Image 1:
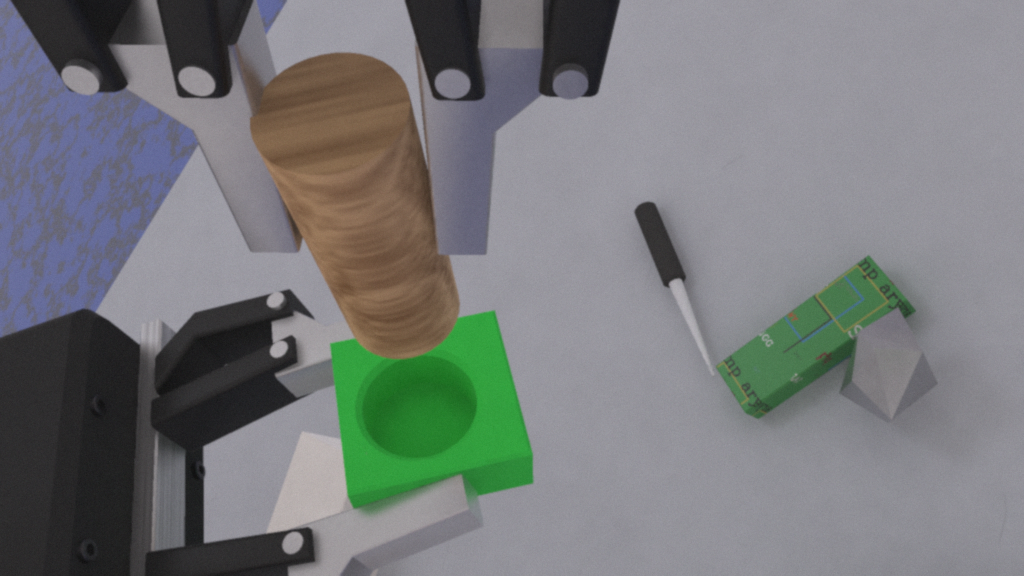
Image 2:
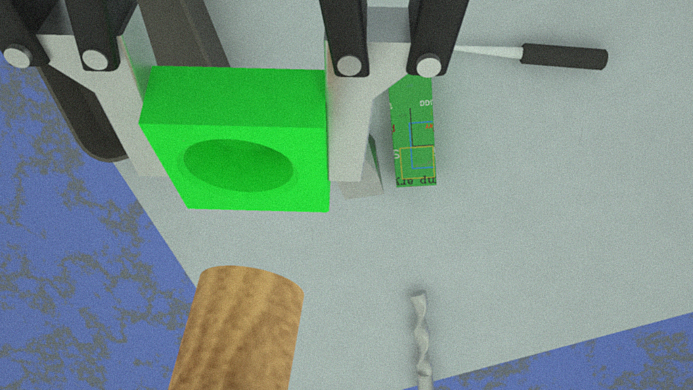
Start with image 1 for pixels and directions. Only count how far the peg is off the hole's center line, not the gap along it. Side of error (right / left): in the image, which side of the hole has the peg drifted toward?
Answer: Right
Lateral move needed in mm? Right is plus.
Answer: -1.3 mm
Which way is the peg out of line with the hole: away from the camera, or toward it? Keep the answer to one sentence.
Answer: It is out of line away from the camera.
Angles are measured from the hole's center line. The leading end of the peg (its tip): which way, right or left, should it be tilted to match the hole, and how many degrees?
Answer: Left, 4.0°
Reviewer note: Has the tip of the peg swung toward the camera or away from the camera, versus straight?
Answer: The tip has swung 5.3° away from the camera.
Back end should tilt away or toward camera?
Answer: away
